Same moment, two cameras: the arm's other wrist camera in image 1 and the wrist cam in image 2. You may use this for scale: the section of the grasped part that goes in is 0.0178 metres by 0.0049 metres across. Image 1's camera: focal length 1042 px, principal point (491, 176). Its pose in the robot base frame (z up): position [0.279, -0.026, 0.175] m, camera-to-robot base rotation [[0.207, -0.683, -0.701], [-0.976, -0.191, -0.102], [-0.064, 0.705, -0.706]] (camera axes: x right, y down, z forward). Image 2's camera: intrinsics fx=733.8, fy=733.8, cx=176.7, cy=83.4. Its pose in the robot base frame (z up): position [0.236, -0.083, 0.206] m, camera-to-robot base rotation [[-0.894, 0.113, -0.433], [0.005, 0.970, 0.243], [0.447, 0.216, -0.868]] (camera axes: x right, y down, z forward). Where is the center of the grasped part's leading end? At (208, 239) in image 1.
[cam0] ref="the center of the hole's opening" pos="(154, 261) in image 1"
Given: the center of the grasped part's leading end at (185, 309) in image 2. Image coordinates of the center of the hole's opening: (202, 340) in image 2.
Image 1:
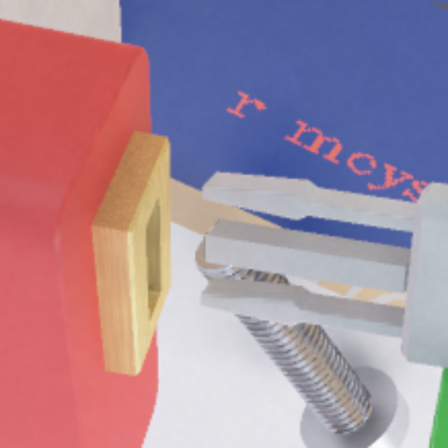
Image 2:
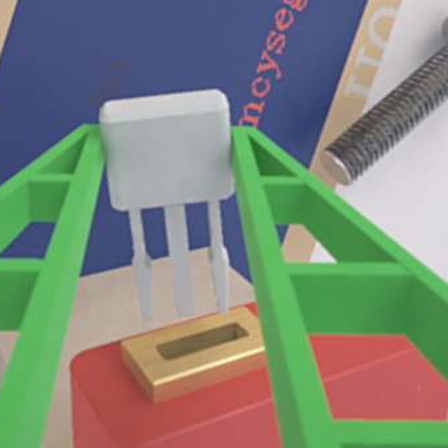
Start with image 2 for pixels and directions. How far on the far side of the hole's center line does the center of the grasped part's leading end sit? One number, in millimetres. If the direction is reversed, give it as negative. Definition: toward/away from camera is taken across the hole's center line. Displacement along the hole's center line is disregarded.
1

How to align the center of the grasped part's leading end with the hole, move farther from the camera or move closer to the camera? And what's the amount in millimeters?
closer, 1 mm

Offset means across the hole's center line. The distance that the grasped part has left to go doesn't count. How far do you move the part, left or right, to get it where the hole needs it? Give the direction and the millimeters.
3 mm right

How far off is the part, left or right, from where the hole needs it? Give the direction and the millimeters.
3 mm left

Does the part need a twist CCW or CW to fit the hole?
It needs a 22.9° twist CCW.

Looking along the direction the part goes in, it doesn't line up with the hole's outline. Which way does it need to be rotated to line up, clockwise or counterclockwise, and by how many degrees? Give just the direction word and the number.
counterclockwise 22.9

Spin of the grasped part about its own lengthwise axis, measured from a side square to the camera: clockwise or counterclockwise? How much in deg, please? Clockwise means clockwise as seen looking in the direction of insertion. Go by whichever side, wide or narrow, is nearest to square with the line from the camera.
counterclockwise, 0.6 degrees

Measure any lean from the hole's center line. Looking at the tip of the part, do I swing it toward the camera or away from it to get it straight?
Toward

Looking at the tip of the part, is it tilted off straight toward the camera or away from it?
Away

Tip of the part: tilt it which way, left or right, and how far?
4.7° to the left

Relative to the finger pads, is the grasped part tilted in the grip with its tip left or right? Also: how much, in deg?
right, 6.0 degrees
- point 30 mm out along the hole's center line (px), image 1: (400, 305)
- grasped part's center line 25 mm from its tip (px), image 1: (412, 271)
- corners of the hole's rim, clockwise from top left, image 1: (159, 193), (161, 289), (149, 324), (145, 228)
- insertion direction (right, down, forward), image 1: [-0.98, -0.19, -0.10]
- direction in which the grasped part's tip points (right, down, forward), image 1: [-0.99, -0.15, 0.05]
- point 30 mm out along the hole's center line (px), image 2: (203, 194)
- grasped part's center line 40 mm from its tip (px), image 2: (164, 120)
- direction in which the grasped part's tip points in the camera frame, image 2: [0.09, 0.93, 0.37]
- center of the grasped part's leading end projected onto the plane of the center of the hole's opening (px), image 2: (185, 336)
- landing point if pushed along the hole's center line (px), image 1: (160, 230)

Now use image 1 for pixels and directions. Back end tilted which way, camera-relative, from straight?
Toward the camera.
